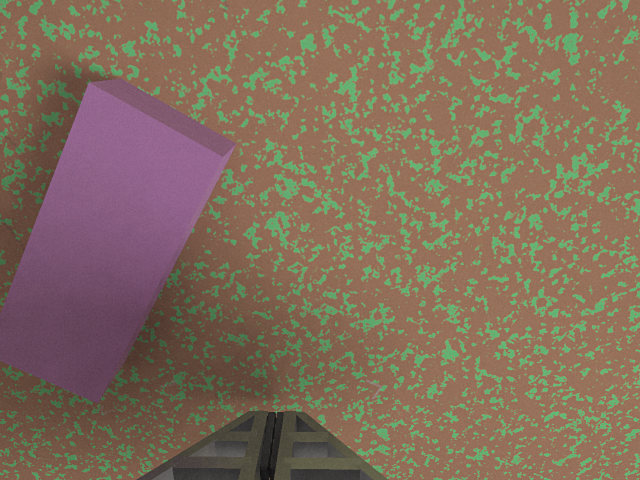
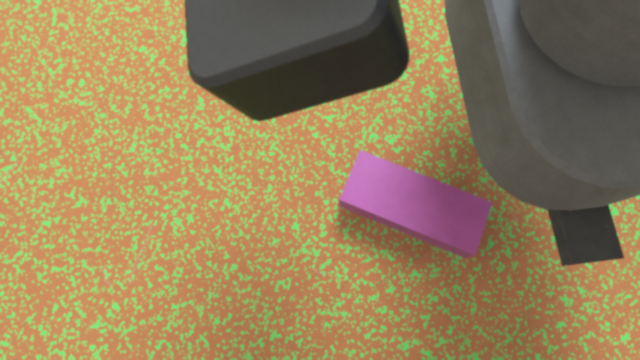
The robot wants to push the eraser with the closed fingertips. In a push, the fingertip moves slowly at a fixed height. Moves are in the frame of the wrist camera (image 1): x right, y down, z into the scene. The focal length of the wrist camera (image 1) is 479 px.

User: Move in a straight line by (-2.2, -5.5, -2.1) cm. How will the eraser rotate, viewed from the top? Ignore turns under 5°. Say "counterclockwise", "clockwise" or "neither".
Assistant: counterclockwise
